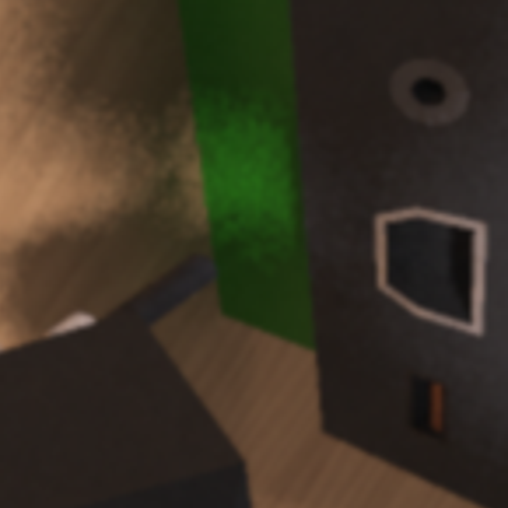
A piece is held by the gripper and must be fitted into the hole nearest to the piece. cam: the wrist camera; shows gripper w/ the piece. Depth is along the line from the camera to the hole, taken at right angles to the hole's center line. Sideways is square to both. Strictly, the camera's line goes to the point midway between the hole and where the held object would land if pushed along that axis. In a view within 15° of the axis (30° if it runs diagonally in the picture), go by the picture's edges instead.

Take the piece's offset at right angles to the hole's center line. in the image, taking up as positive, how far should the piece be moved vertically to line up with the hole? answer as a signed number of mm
+1.2 mm
